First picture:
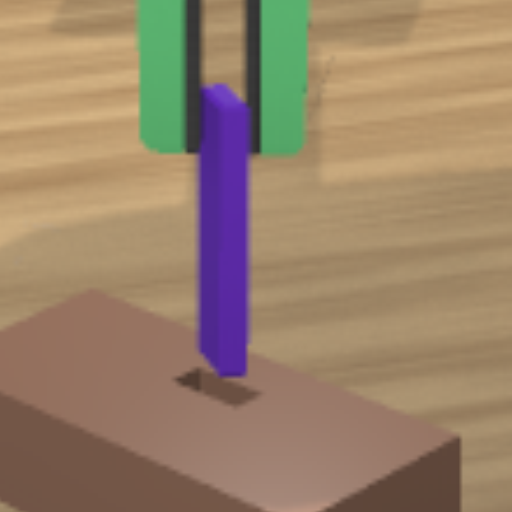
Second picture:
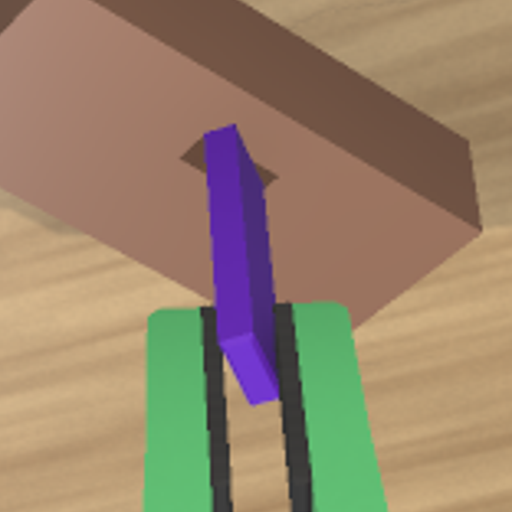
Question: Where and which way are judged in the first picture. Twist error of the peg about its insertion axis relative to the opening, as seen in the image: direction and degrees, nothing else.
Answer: clockwise 30.9°

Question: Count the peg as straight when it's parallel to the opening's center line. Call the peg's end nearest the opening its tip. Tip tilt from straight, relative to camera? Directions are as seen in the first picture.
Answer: 5.6° toward the camera.

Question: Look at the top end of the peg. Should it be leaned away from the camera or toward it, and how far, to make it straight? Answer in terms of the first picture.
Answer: Toward the camera, 5.6 degrees

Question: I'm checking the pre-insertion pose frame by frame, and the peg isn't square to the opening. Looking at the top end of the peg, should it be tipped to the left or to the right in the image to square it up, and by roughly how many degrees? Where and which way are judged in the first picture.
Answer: To the left, about 2.4°

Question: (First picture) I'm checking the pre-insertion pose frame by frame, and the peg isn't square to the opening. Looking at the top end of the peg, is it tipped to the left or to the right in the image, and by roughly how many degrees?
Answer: To the right, about 2.4°

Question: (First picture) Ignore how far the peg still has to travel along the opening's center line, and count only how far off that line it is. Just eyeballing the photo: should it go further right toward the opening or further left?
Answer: It should go further left.

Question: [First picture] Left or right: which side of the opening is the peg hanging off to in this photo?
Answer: right

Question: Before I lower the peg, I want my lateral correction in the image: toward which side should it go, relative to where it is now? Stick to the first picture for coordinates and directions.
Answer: The left.

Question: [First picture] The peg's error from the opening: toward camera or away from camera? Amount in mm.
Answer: Away from camera, 2.4 mm.

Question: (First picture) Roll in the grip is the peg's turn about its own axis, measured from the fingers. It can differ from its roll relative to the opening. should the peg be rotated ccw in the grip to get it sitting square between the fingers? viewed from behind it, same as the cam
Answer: no

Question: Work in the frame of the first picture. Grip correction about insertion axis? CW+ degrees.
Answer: +18.7°
